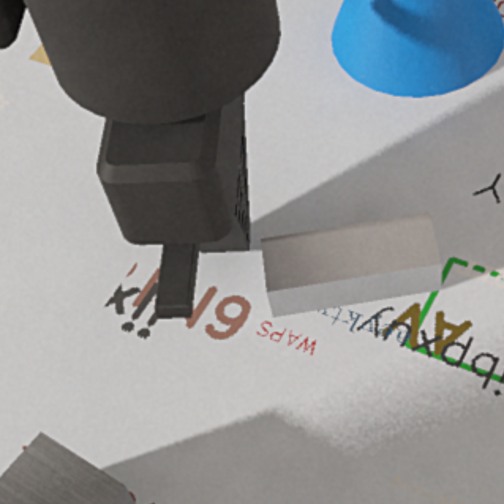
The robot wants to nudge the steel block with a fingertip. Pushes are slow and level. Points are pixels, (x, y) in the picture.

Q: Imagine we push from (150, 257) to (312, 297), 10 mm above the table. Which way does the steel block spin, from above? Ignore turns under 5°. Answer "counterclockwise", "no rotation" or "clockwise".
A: counterclockwise
